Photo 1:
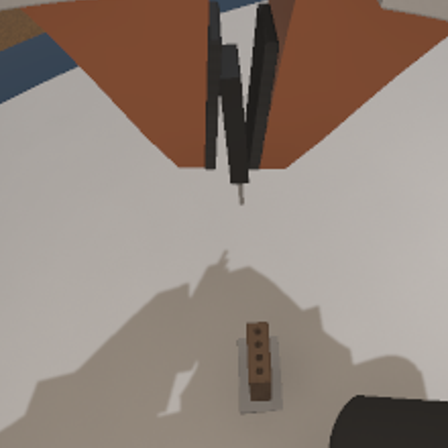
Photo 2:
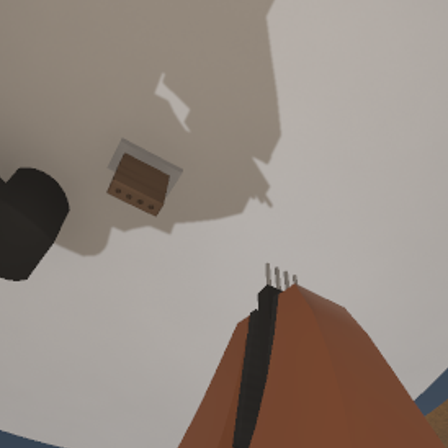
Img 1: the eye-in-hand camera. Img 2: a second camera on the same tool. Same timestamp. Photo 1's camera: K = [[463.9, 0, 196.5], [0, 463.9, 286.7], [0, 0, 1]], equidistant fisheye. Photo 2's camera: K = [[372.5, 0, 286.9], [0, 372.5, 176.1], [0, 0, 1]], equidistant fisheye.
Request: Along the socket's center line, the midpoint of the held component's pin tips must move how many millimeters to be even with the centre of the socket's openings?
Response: 3.4 mm

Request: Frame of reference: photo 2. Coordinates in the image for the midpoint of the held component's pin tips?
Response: (281, 270)

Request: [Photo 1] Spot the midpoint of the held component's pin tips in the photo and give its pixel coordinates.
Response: (240, 189)

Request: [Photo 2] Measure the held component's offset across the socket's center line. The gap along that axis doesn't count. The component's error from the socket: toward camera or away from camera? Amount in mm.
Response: Away from camera, 15.7 mm.

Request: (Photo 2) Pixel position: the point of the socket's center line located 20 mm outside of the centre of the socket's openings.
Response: (113, 275)

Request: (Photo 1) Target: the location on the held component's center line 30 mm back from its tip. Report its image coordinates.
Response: (229, 72)

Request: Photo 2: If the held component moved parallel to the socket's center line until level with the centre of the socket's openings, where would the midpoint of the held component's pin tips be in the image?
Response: (279, 259)

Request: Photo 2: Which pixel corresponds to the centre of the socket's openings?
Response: (134, 199)

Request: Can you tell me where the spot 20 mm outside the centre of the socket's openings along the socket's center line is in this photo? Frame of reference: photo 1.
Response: (254, 290)

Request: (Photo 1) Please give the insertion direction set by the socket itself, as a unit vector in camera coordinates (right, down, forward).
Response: [0.14, 0.53, 0.84]

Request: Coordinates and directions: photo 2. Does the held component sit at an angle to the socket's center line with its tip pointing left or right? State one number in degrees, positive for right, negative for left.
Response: 3

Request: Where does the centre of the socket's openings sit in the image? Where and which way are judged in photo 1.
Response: (258, 350)

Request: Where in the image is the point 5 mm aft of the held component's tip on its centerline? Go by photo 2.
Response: (283, 287)

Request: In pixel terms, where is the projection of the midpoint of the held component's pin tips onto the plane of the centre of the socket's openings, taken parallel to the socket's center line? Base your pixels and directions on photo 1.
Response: (241, 200)

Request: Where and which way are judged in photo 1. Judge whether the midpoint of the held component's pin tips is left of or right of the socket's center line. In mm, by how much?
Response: left, 0.8 mm

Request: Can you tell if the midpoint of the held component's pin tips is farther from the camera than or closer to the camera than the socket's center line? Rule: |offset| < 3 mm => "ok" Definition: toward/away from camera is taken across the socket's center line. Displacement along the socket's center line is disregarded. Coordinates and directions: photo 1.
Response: farther

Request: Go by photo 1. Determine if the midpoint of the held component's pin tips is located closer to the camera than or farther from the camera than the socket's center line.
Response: farther
